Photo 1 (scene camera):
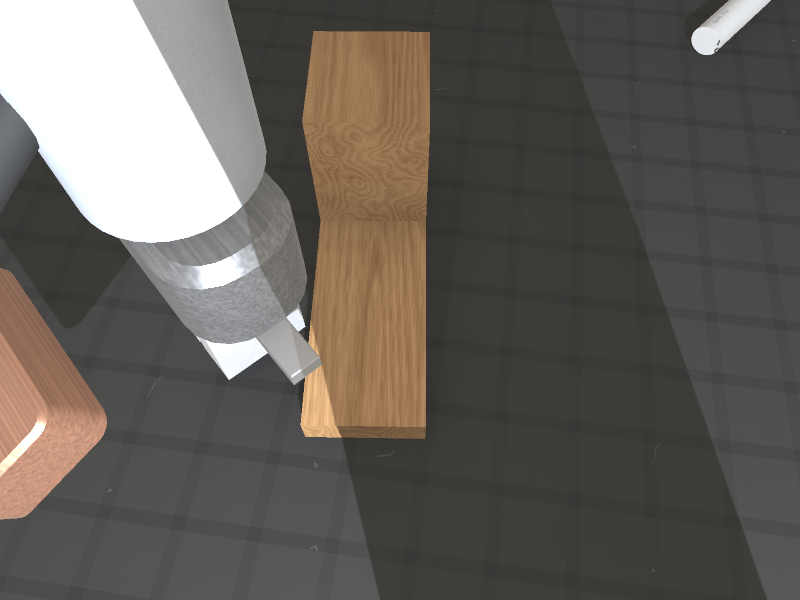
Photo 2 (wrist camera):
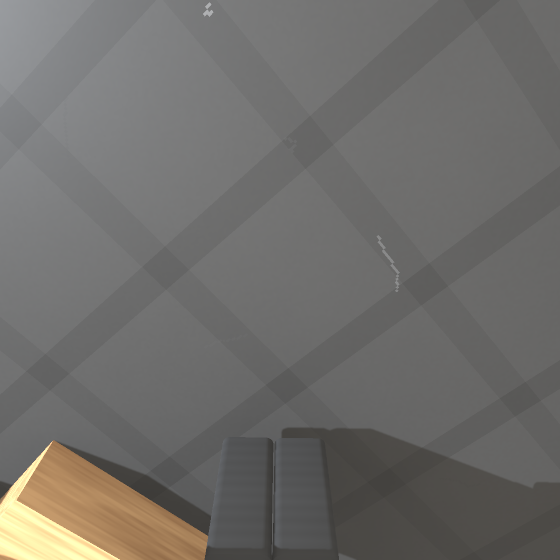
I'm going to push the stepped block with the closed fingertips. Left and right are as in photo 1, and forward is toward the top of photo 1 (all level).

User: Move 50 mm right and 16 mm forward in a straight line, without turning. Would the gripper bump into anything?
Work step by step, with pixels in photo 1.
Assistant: Path of the gripper's tip: (255, 351) to (379, 316)
Height above the table: 7 mm to 7 mm
After 9 mm, a finger hits the stepped block at (310, 333).
Answer: Yes
